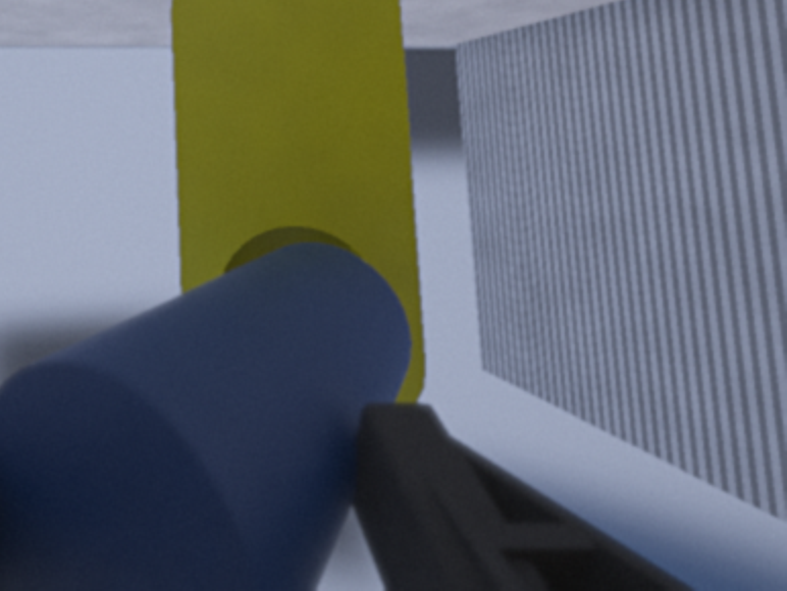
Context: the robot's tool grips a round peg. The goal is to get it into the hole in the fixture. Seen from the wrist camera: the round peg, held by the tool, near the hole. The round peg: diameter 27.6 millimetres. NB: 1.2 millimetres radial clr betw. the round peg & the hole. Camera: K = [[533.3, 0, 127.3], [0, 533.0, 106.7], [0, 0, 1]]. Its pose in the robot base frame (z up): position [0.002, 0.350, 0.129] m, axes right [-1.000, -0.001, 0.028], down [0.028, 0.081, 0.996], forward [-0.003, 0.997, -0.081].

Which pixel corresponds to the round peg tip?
(319, 325)

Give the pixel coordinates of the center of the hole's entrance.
(298, 307)

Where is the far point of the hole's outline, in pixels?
(326, 389)

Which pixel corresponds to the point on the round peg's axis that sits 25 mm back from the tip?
(266, 378)

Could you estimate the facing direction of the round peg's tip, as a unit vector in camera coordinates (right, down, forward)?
[0.57, 0.06, 0.82]

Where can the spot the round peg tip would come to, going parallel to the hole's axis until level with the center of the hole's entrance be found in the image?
(313, 310)

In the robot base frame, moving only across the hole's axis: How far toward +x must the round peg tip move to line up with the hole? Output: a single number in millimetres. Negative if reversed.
3

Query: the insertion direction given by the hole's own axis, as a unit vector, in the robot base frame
[-0.23, 0.97, 0.00]

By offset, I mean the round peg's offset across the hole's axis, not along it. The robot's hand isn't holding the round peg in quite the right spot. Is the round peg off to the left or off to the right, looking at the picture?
It's off to the right.

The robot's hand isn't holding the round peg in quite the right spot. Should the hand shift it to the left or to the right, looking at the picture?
It should shift it to the left.

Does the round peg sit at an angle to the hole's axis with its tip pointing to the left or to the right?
right

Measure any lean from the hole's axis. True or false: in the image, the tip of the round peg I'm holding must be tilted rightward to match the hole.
False

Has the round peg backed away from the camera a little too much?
Yes

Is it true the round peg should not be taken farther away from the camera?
Yes

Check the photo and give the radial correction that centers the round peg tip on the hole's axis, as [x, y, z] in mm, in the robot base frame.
[2.6, 0.6, -0.4]
